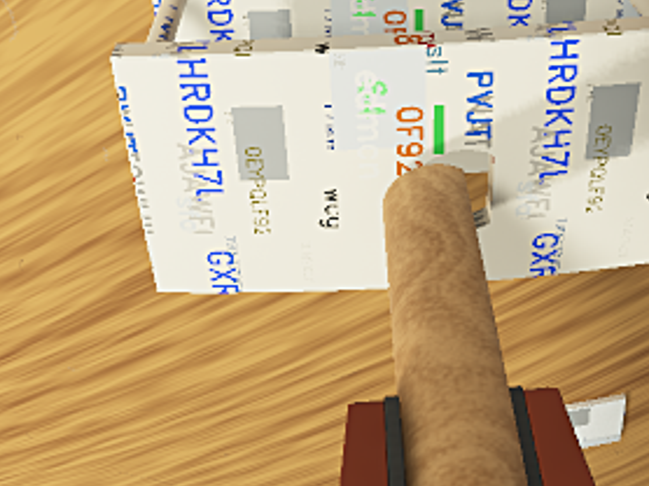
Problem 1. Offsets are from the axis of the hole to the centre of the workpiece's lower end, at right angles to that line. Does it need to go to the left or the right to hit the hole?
right
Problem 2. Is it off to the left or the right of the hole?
left
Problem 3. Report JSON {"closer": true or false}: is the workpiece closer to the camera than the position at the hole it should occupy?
{"closer": true}
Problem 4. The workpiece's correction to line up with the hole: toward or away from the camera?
Away
